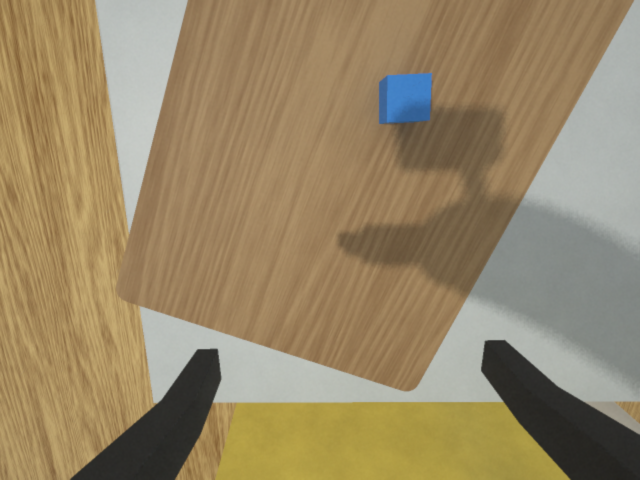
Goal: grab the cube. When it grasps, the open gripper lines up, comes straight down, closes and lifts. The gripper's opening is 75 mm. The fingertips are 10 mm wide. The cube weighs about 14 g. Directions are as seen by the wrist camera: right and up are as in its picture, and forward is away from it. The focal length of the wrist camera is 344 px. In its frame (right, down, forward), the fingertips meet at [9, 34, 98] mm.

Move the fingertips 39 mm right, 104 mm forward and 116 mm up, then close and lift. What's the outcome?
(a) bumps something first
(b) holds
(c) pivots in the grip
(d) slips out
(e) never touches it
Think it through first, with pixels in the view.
Open fingertips: [338, 101] and [465, 98]
Their height above the table: 17 mm
Way in: clear.
The fingers overlap it by 7 mm from their tips.
Width at the pads: 24 mm
Once gripped, the pads press on it head-on.
Weight: about 14 g
Center of mass: [403, 100], 0 mm horizontally from the middle of where it's gripped
The pads can hold that.
Answer: b

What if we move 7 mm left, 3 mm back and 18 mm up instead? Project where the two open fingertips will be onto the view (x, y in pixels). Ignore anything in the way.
[189, 301] and [462, 293]

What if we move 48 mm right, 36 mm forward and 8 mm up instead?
[371, 310] and [562, 304]

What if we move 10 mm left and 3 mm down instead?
[183, 373] and [447, 364]

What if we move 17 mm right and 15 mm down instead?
[280, 416] and [542, 408]

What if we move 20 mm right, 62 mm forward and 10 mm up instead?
[302, 293] and [463, 289]

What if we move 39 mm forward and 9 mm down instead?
[248, 351] and [436, 345]

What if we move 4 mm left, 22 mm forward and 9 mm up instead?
[225, 315] and [441, 309]
